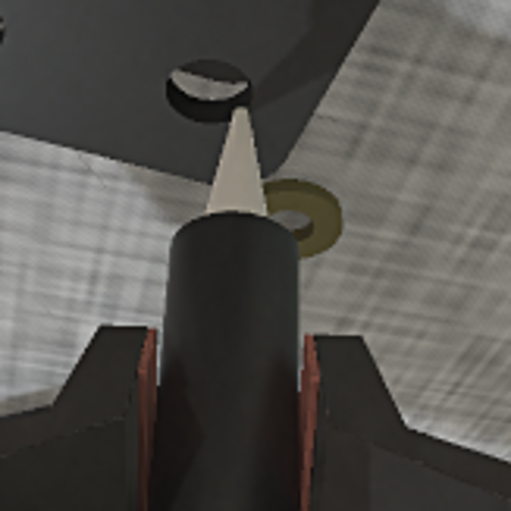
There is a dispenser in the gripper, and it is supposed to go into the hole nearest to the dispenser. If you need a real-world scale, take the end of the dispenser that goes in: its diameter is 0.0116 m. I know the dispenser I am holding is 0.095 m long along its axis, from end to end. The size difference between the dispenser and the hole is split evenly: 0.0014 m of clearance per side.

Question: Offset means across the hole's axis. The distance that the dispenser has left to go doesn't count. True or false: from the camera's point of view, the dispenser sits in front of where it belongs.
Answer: False
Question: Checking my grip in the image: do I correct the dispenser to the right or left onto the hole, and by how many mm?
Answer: Left, 6 mm
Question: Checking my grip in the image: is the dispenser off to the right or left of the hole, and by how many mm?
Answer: Right, 6 mm
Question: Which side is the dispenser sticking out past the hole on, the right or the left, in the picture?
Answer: right
